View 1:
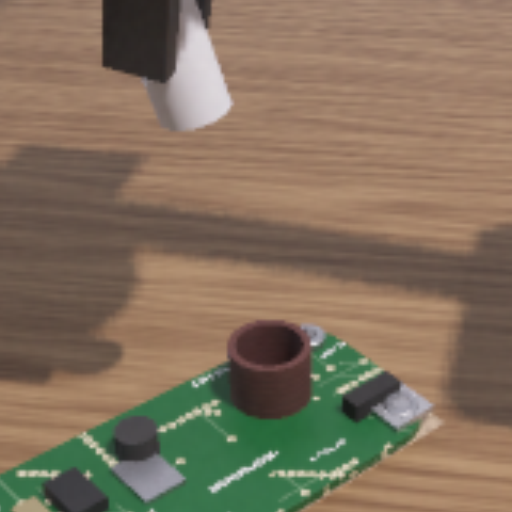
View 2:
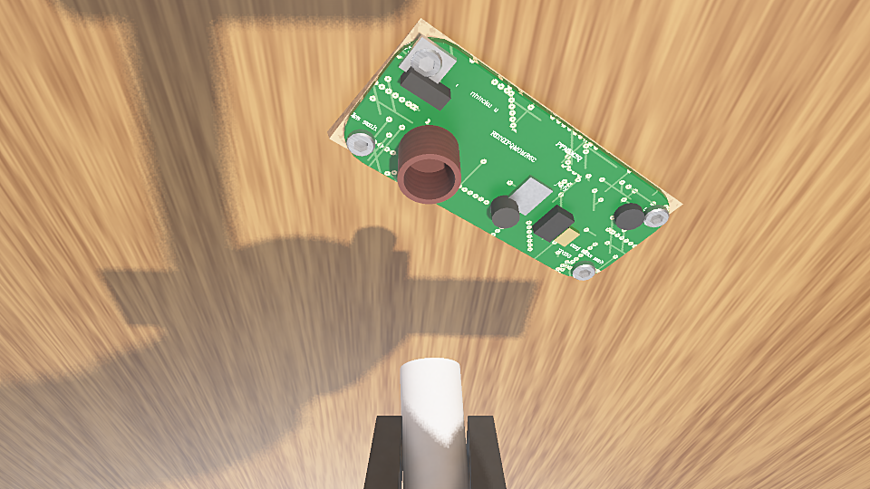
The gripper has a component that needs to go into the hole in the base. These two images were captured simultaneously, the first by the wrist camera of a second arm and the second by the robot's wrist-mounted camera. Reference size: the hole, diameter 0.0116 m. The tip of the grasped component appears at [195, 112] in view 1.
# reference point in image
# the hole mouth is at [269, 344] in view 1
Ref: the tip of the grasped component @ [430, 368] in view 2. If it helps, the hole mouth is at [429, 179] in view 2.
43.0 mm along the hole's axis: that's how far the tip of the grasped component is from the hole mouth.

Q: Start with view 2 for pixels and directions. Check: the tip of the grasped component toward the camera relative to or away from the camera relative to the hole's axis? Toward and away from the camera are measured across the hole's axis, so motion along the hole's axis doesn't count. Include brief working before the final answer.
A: View 2: tip at [430, 368], hole at [429, 179]
View 1: tip at [195, 112], hole at [269, 344]
Let g be the gap along the axis, d the offset away from view 2's camera, and s the offset to the right in view 2
s ≈ -0.6 mm
In view 2 it looks 35.0 mm out along the axis: 0.63 g + 0.78 d = 35.0
In view 1 it looks -9.8 mm across the axis (right is positive): -0.96 d - 0.27 s = -9.8
Solving: g = 42.7 mm, d = 10.4 mm
Answer: away

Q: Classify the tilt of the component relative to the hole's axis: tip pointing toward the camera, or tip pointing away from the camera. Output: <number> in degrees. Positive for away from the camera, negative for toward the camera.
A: -15

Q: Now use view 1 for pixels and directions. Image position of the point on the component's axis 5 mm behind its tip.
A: [184, 82]

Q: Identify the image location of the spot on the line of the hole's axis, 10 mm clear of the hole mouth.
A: [267, 298]

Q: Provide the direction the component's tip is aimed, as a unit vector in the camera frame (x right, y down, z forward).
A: [0.17, 0.76, 0.62]

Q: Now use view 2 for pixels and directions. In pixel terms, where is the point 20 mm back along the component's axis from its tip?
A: [435, 481]

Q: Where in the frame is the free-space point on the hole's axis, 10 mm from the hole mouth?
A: [430, 209]

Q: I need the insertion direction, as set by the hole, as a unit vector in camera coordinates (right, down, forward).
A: [-0.02, -0.70, 0.71]

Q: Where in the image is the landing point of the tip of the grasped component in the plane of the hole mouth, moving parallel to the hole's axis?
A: [427, 214]

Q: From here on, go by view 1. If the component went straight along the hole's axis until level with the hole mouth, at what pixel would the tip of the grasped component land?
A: [211, 334]

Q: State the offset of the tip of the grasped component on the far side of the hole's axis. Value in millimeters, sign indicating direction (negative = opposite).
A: +3.6

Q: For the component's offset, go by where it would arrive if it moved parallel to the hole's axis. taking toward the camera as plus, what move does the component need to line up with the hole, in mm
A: +3.6 mm
